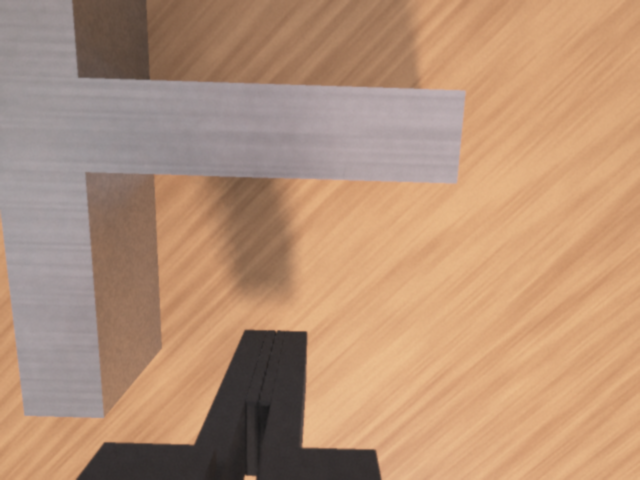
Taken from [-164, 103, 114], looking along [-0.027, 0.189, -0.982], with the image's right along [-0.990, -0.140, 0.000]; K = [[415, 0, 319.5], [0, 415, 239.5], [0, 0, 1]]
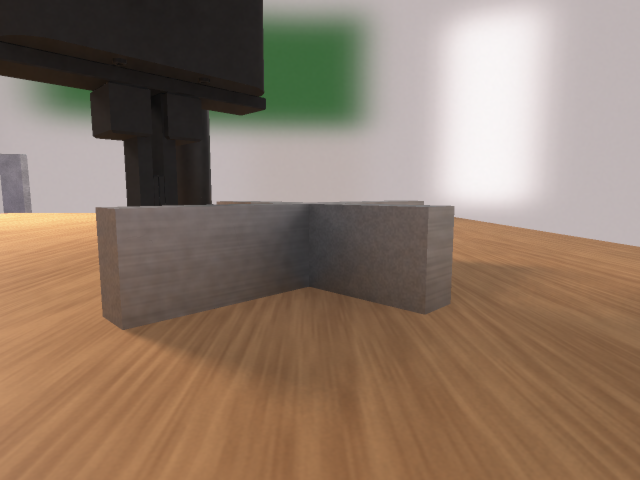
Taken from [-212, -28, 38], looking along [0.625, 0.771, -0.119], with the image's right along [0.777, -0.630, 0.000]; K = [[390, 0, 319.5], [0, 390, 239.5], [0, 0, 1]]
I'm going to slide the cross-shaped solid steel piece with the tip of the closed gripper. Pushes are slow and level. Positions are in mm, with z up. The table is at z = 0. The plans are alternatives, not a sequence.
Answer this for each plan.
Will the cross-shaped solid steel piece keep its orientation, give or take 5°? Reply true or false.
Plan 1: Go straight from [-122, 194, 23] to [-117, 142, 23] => true
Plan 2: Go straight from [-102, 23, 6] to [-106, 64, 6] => true
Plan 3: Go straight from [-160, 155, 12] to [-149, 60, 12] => false
